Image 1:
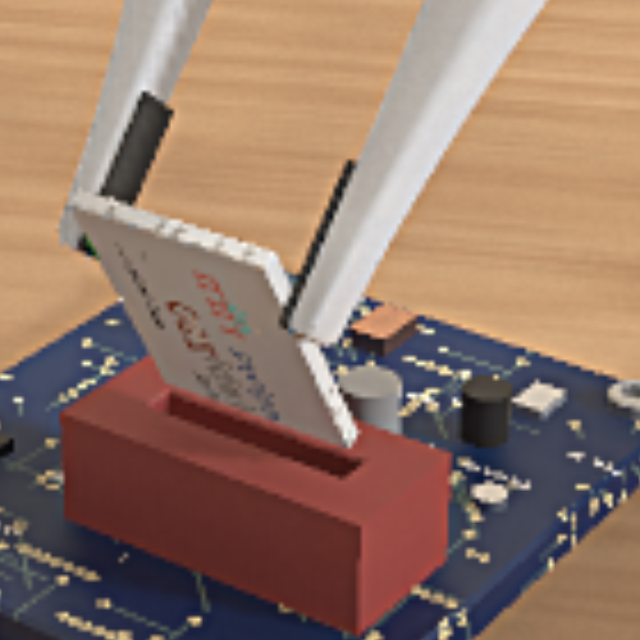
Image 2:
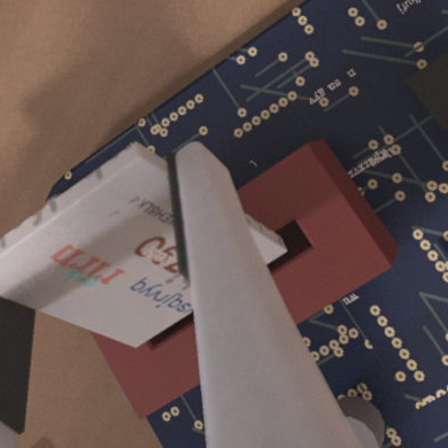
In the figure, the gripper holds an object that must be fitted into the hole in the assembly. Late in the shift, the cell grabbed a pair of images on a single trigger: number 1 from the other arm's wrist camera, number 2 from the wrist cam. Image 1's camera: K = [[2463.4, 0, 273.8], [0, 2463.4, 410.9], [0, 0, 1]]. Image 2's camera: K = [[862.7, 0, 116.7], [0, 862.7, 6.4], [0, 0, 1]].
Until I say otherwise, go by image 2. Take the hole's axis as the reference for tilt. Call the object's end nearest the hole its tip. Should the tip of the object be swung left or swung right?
It should be swung left.

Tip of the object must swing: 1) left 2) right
1

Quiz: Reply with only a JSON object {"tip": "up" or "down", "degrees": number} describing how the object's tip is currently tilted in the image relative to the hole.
{"tip": "down", "degrees": 24}

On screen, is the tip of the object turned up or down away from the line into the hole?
down

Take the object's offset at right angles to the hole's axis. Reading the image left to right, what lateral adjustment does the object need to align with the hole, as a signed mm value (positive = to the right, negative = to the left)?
+0.9 mm
